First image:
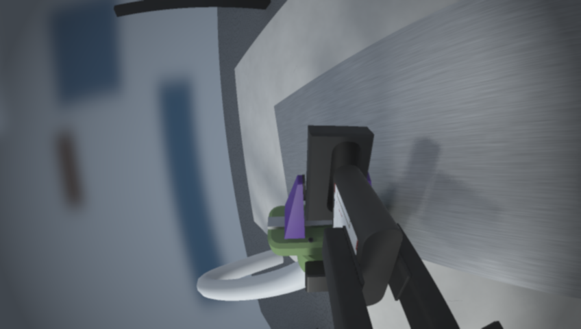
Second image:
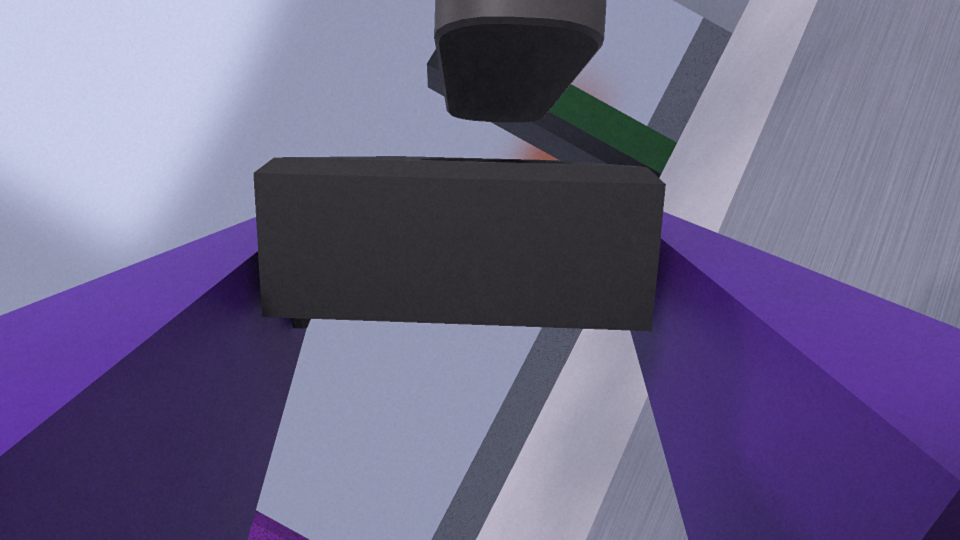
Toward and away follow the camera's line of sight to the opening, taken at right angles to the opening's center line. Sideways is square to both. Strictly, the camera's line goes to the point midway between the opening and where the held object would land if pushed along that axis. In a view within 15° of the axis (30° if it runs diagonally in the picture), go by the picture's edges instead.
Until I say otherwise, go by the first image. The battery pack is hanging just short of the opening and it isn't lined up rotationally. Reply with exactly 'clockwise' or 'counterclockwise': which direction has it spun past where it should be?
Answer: counterclockwise

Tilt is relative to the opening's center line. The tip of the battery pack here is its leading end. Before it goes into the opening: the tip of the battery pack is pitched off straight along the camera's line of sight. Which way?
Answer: Away from the lens

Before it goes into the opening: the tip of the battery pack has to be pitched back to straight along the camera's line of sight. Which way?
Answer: Toward the lens

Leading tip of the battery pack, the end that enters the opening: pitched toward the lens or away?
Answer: Away

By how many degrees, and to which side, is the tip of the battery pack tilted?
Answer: 3° to the left

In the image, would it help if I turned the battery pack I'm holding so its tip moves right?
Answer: Yes

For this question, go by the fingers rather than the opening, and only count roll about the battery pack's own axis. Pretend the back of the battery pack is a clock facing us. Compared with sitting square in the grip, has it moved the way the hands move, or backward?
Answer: It has moved backward, 4°.

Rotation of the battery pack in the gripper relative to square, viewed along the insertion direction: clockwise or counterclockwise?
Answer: Counterclockwise

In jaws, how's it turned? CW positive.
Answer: -4°

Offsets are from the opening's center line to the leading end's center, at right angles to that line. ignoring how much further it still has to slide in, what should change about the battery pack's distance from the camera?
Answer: make it closer

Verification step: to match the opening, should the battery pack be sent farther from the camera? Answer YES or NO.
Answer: NO

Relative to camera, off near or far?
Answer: Far

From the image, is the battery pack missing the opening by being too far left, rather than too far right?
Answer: Yes

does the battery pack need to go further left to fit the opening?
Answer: no
